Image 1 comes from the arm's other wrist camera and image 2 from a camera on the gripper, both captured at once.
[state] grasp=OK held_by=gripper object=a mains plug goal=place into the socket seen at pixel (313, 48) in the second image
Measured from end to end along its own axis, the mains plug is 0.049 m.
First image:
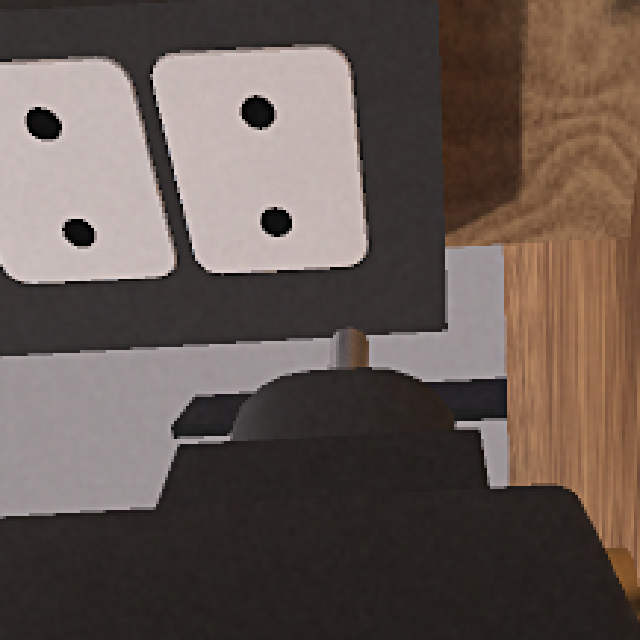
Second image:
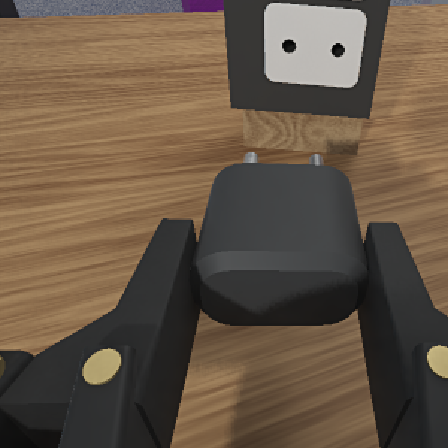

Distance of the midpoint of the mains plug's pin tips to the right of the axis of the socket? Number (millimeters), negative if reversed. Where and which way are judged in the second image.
-4.2

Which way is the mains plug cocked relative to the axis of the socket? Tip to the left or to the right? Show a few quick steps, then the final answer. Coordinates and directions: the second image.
Tip at (283, 158)
30 mm back along its center line: (282, 230)
If it were straight, that would be at (270, 230)
The difference has a component of 11.1 px to the right
At about 4.23 px/mm, that's 11.1 / 4.23 = 2.6 mm
Its back end leans asin(2.6 / 30) = 5° that way, so its tip points to the left
Answer: left

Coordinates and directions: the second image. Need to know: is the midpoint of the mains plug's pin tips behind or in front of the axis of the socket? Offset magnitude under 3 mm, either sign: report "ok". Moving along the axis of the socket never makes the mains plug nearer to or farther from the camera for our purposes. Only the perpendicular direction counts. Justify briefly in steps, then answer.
The second image: tip at (283, 158), socket at (313, 48)
The first image: tip at (357, 407), socket at (267, 170)
Let g be the gap along the axis, d the offset away from the second image's camera, and s the offset to the right in the second image
s ≈ -4.2 mm
In the second image it looks 31.9 mm out along the axis: 0.33 g + 0.94 d + 0.04 s = 31.9
In the first image it looks 25.3 mm out along the axis: 0.45 g - 0.19 d - 0.87 s = 25.3
Solving: g = 54.4 mm, d = 15.0 mm
Answer: behind

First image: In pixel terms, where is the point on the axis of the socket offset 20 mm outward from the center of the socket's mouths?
(256, 232)

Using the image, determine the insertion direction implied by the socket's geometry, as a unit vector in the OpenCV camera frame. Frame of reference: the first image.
[-0.05, -0.68, 0.73]

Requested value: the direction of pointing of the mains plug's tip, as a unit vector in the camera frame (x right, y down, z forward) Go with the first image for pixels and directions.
[-0.05, -0.62, 0.79]

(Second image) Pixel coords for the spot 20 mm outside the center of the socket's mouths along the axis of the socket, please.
(311, 68)

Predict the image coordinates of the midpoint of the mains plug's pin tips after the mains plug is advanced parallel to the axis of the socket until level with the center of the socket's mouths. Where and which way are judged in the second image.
(297, 82)

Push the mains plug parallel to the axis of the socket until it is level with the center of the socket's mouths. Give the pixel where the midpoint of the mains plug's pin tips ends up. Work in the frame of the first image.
(360, 196)
